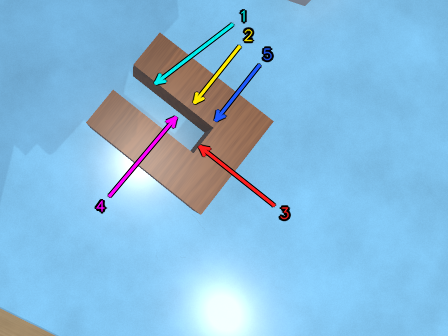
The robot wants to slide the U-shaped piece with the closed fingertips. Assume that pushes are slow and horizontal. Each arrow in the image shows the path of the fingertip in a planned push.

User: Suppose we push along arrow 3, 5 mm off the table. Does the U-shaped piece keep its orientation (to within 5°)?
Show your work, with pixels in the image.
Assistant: The push goes from (273, 205) to (200, 147).
In the image, it goes mostly left.
The center of mass is at (180, 127).
The push's line passes through the center of mass.
Pushing left, through the center of mass, slides it with almost no turn.
Answer: Yes.
